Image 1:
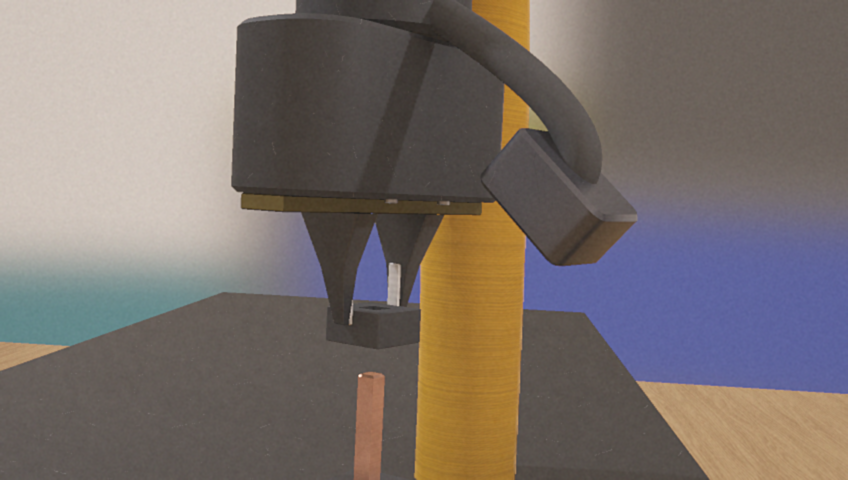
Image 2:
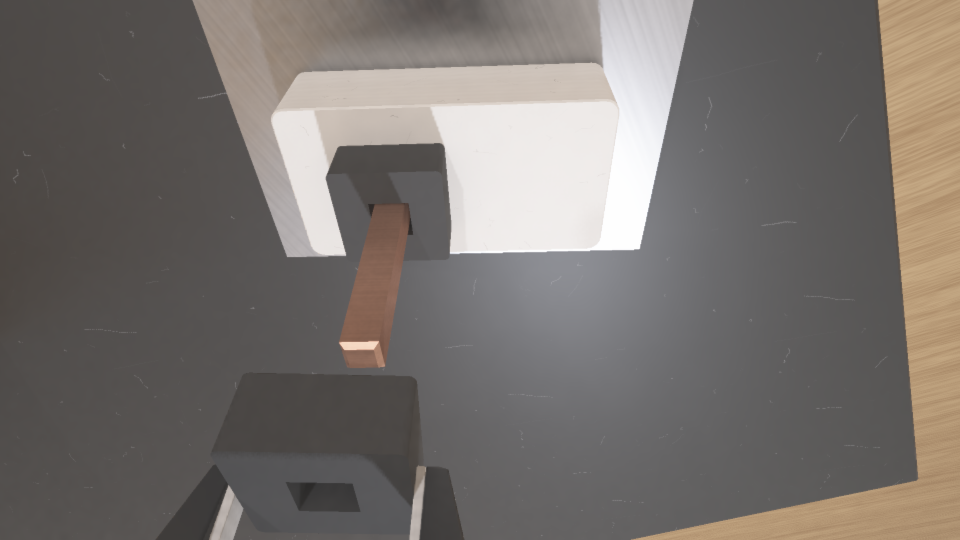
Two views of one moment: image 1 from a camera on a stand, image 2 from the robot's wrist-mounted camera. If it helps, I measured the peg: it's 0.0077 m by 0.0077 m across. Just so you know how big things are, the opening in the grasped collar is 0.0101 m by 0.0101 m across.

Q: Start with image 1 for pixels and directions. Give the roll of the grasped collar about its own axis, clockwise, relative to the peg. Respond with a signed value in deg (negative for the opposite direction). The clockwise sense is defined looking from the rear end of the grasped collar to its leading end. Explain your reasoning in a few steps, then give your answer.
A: Across its leading end, its midline runs from (347,336) to (400,346)
Matched to the peg, that would run from (345,337) to (401,345)
So it's rolled about 4° clockwise
Answer: 4
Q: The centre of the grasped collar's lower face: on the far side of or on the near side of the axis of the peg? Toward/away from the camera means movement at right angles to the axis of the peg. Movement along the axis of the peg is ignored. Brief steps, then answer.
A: Image 1: leading end at (373,341), peg at (371,373)
Image 2: leading end at (341,421), peg at (361,358)
Let g be the gap along the axis, d the offset away from image 1's camera, and s the offset to the right in image 1
s ≈ 0.0 mm
In image 1 it looks 13.0 mm out along the axis: 0.98 g + 0.19 d = 13.0
In image 2 it looks -1.1 mm across the axis (right is positive): -0.59 d - 0.81 s = -1.1
Solving: g = 12.9 mm, d = 1.9 mm
Answer: Far side
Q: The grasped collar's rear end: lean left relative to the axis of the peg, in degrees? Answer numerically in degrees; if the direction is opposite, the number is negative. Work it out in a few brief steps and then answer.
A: Leading end at (373,341)
10 mm back along its center line: (374,316)
If it were straight, that would be at (374,316)
The difference has a component of 0.0 px right
At about 2.46 px/mm, that's 0.0 / 2.46 = 0.0 mm
Its rear end leans asin(0.0 / 10) = 0° that way
Answer: 0
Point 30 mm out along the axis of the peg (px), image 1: (374,300)
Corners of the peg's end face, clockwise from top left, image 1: (361,373), (370,371), (381,373), (373,375)
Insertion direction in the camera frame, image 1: [-0.05, 1.00, 0.05]
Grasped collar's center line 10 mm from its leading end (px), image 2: (329,475)
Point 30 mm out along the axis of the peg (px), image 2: (328,516)
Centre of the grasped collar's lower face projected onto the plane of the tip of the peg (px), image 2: (354,362)
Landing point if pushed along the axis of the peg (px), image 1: (371,372)
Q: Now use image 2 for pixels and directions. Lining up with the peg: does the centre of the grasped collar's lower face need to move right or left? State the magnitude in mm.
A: Right, 1.1 mm
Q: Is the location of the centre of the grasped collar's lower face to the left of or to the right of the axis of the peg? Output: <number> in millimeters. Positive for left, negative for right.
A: 1.1
